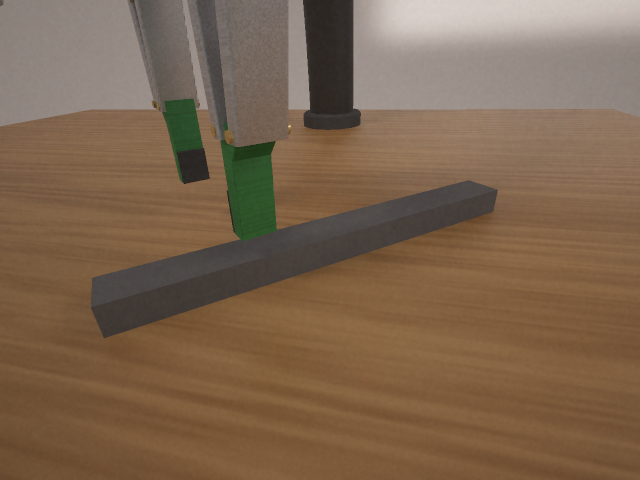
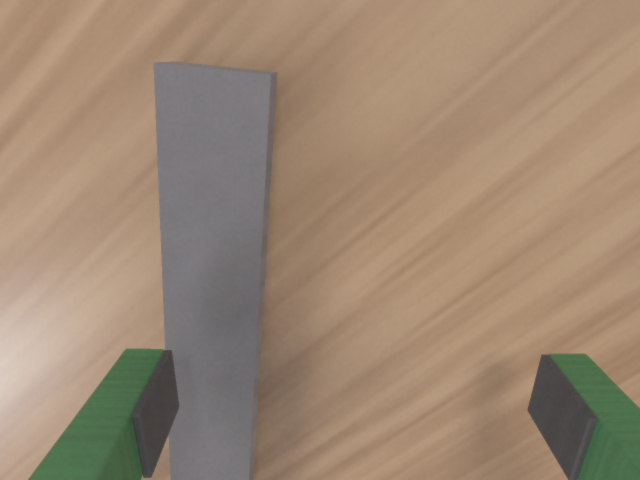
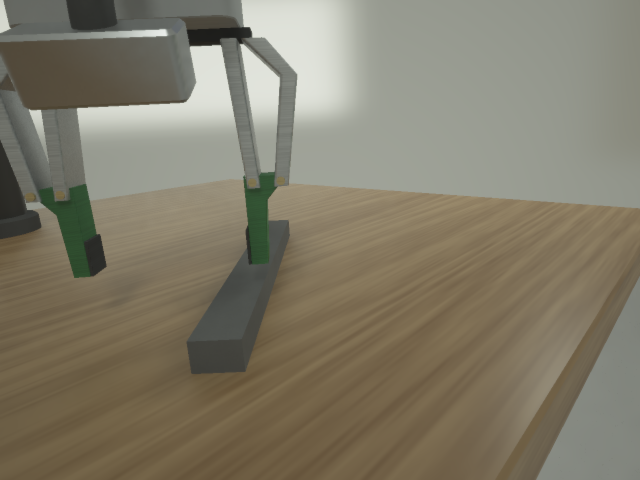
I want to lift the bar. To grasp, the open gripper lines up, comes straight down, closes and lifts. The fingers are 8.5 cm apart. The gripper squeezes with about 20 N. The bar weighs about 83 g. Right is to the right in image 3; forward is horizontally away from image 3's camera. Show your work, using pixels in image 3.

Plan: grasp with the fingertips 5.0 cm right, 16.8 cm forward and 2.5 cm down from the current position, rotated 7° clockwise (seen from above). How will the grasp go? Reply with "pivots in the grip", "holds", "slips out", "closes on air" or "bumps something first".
Open fingertips: (245, 233) and (331, 230)
Their height above the table: 0.5 cm
Way in: clear.
The fingers overlap it by 1.1 cm from their tips.
Width at the pads: 2.3 cm
Once gripped, the pads press on it head-on.
Weight: about 83 g
Center of mass: (258, 267), 11.5 cm horizontally from the middle of where it's gripped
The pads can hold that.
Answer: holds
